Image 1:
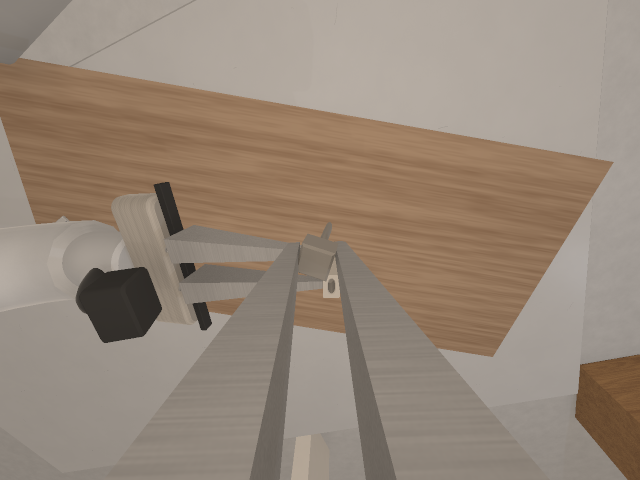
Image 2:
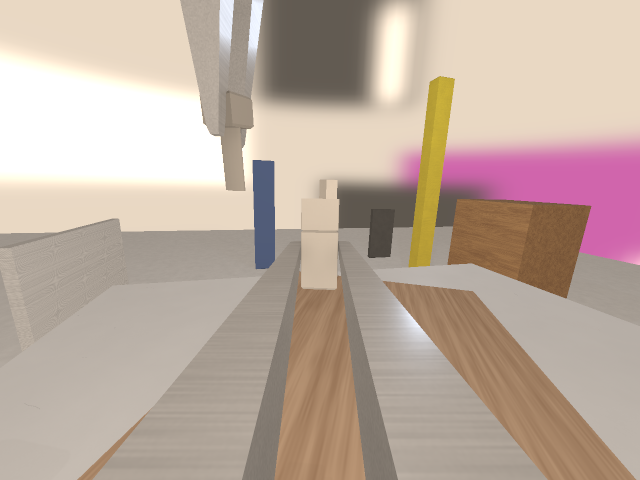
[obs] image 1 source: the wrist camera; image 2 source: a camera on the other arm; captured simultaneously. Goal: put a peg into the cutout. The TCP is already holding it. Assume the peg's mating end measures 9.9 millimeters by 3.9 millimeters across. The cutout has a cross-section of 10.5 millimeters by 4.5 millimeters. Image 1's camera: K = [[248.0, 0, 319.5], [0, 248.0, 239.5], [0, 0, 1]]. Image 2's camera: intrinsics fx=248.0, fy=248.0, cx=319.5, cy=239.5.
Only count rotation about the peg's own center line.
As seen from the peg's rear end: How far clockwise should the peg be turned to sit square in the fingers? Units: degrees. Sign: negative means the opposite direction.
-16
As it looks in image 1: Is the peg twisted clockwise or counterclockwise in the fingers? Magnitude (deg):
clockwise, 16 degrees
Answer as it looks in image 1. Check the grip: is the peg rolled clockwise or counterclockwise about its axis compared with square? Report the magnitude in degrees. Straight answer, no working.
clockwise, 16 degrees
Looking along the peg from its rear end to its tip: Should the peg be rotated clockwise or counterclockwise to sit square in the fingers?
counterclockwise
